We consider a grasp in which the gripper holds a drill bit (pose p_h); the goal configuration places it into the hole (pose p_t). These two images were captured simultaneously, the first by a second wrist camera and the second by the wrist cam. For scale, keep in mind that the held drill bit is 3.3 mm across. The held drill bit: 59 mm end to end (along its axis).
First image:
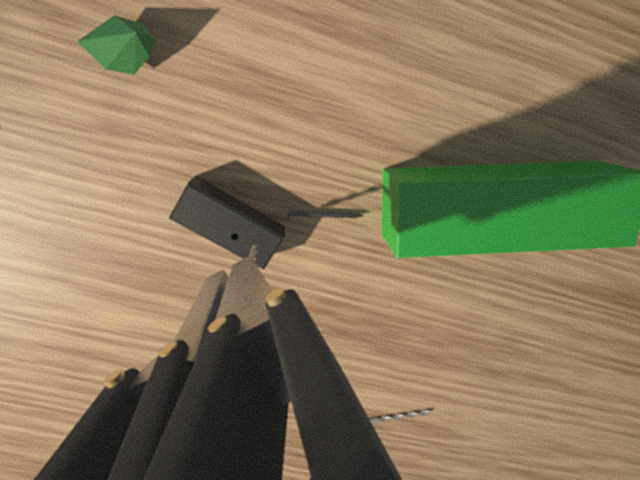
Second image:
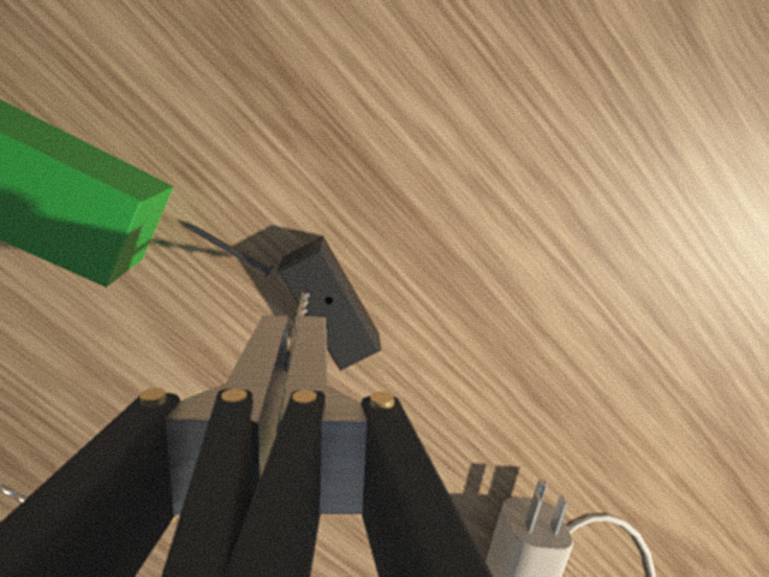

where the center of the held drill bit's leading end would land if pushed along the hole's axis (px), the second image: (307,285)
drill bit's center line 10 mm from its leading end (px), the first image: (253,253)
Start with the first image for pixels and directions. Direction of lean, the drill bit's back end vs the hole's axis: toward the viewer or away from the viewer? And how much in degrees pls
0 deg
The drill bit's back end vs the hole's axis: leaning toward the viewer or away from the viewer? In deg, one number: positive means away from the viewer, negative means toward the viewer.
0
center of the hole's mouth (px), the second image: (328,300)
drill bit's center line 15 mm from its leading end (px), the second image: (302,308)
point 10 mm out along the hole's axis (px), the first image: (232,243)
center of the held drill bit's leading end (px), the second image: (305,293)
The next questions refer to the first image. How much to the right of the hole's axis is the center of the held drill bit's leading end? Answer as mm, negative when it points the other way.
10
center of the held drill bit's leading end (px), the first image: (255,246)
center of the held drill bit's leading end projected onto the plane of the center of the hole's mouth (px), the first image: (256,239)
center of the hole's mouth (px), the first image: (234,236)
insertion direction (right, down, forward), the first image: [-0.06, -0.32, 0.94]
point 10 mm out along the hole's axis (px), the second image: (327,309)
